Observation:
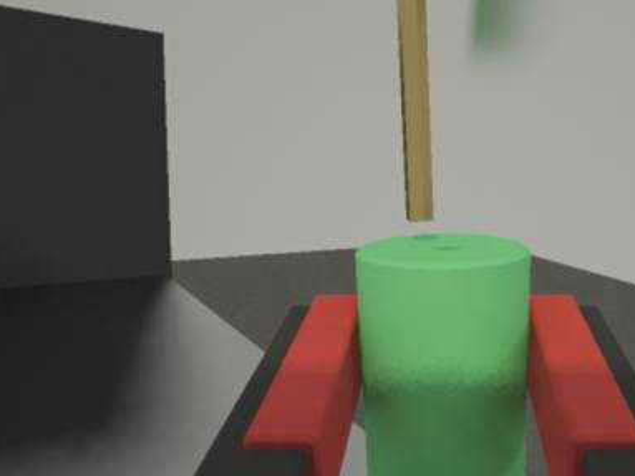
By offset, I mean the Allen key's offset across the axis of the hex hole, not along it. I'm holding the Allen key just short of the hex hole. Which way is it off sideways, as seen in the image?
Left.
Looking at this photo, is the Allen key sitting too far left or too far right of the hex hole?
It's sitting too far left.
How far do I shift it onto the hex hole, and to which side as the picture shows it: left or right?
4.1 mm to the right
